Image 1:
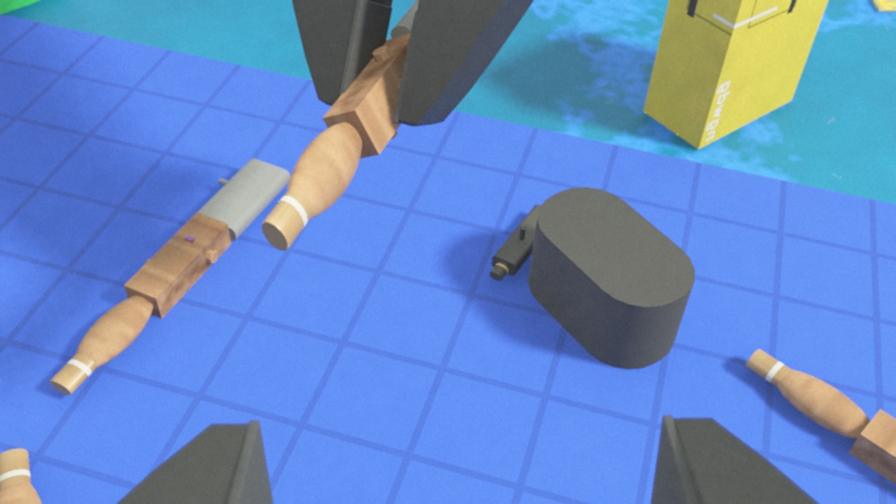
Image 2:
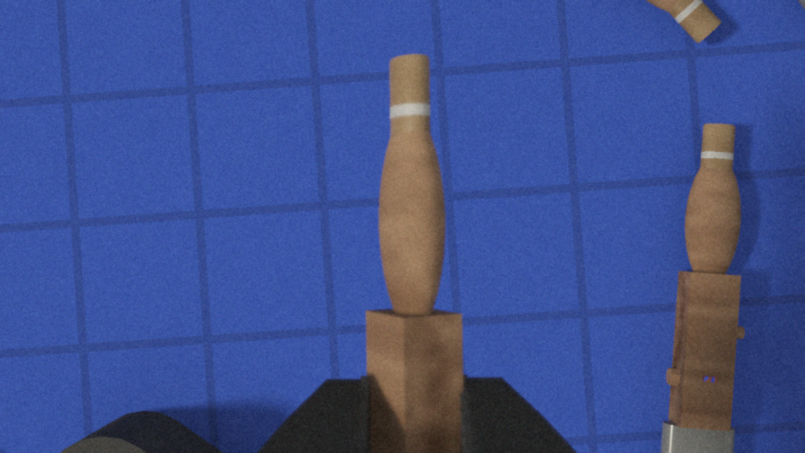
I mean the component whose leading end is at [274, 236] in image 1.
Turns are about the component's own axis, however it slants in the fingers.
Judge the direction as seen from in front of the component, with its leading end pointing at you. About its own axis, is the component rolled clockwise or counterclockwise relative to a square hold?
Counterclockwise

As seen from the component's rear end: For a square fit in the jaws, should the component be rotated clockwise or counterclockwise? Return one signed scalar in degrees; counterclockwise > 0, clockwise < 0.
+28

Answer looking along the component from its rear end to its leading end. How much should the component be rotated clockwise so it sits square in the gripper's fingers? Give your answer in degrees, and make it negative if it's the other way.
-28

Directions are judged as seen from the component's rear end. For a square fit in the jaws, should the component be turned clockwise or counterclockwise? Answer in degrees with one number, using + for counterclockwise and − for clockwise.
+28

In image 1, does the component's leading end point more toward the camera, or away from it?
Toward
